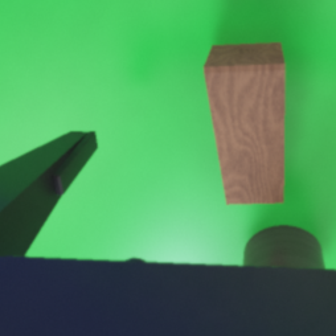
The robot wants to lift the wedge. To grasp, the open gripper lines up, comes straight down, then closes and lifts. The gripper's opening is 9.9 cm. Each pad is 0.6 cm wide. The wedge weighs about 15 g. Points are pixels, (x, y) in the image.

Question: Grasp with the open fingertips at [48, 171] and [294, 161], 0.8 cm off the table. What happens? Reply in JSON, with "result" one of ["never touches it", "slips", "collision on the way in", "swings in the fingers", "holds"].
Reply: {"result": "slips"}
